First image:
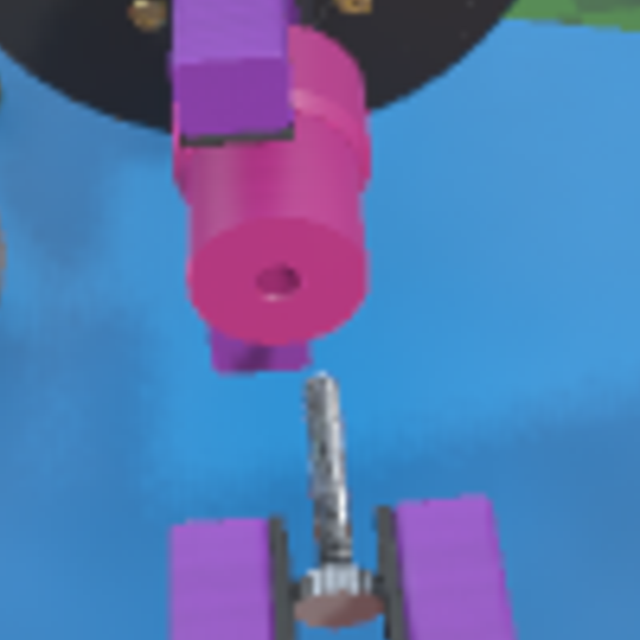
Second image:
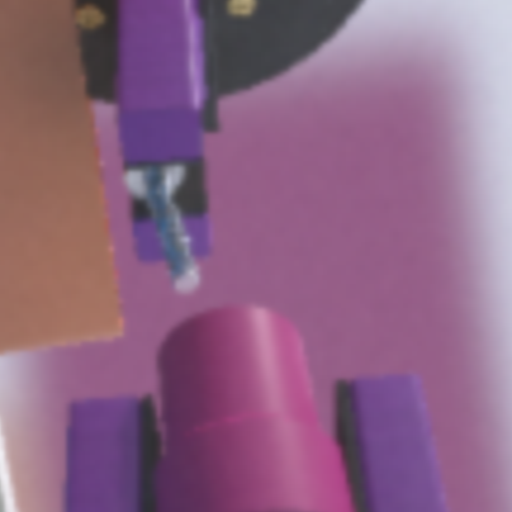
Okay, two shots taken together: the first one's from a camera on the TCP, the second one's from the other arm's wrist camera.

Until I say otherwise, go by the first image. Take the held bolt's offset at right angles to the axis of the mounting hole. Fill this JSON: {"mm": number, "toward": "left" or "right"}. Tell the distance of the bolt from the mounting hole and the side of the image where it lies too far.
{"mm": 3.1, "toward": "right"}

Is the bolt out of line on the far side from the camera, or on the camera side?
On the far side from the camera, 3.6 mm.

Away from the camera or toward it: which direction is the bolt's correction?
Toward the camera.

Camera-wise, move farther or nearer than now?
Nearer

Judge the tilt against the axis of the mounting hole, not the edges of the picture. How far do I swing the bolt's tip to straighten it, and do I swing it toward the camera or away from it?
7°, away from the camera
